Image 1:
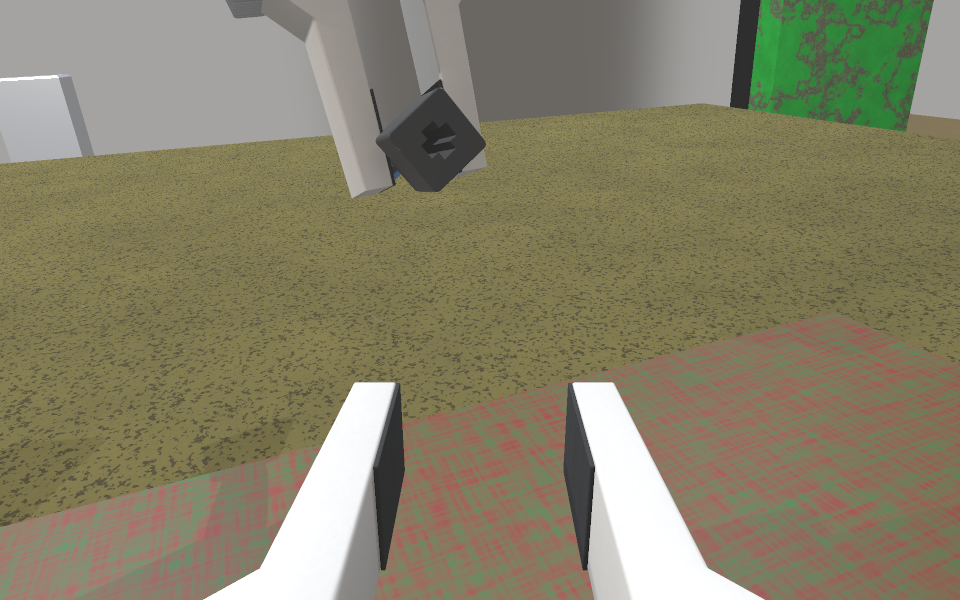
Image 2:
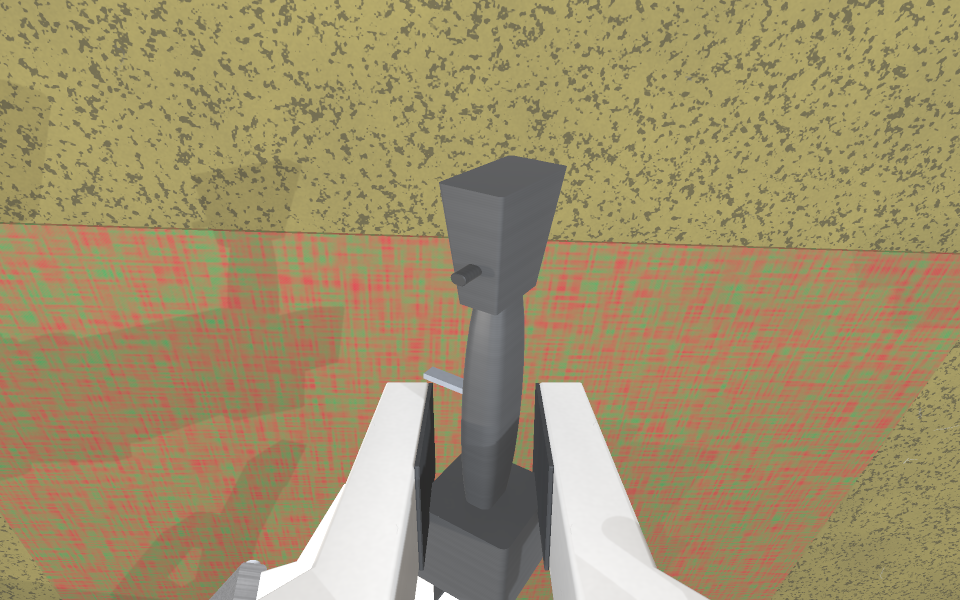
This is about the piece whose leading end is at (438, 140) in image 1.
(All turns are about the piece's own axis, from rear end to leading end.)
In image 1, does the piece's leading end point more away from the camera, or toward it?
Toward
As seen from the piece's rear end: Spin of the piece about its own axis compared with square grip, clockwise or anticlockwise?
Clockwise
